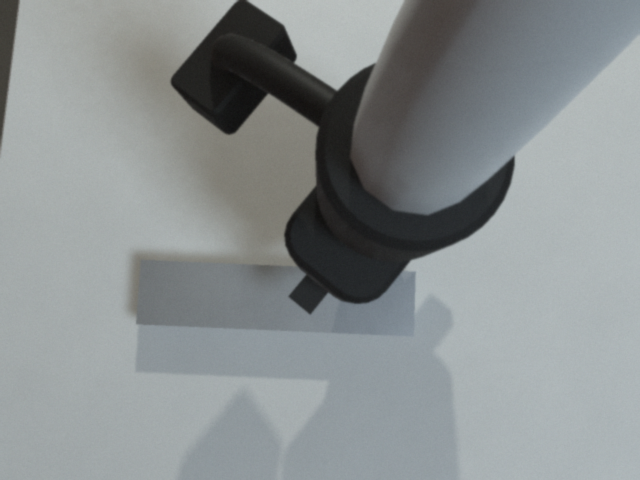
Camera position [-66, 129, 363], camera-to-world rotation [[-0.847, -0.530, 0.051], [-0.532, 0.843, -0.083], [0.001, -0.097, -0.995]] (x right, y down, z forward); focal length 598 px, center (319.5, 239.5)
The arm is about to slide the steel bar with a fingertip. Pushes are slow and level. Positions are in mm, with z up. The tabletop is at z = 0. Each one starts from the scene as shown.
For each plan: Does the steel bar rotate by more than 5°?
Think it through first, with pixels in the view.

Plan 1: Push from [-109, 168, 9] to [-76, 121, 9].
Center of mass: [277, 297]
Path: [347, 395] to [342, 295]
Looking along the push, its line passes 38 mm right of the center of mass.
Pushing on the right turns it counterclockwise.
Answer: Yes

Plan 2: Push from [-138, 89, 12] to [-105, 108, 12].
Center of mass: [277, 297]
Path: [461, 305] to [396, 303]
The line of the push goes through the center of mass.
That leaves almost no lever to turn it.
Answer: No
